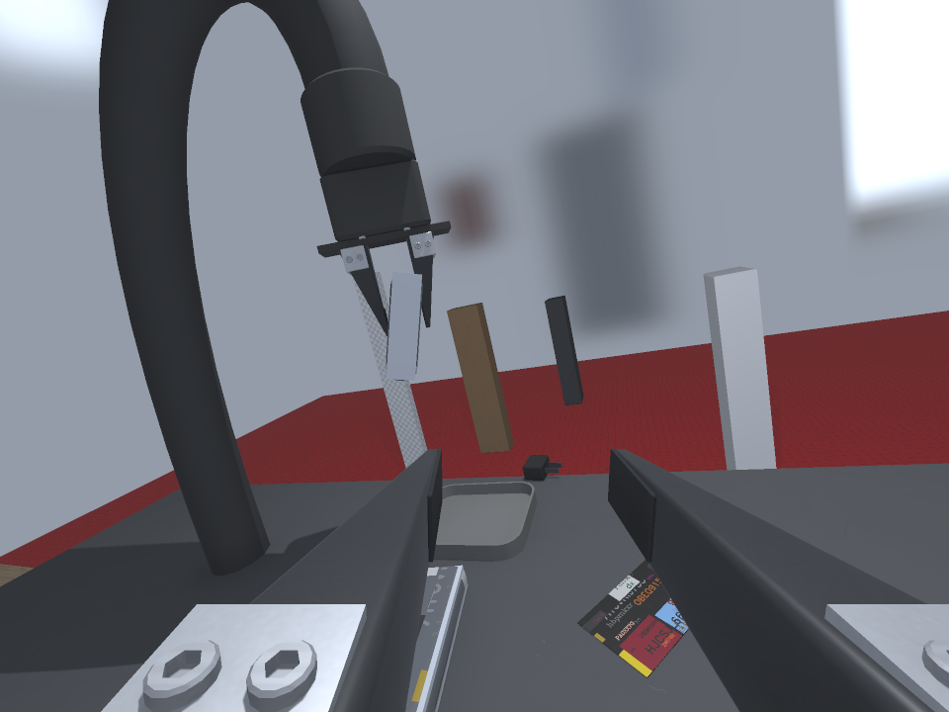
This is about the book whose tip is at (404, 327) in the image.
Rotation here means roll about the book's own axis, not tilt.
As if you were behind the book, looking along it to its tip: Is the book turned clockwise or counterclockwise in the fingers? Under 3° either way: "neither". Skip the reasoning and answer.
counterclockwise

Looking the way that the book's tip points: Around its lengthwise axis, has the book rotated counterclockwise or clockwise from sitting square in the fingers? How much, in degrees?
counterclockwise, 17°

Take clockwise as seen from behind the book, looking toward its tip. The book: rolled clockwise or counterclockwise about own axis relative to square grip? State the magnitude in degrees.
counterclockwise, 17°

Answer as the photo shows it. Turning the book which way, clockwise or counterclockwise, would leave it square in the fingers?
counterclockwise
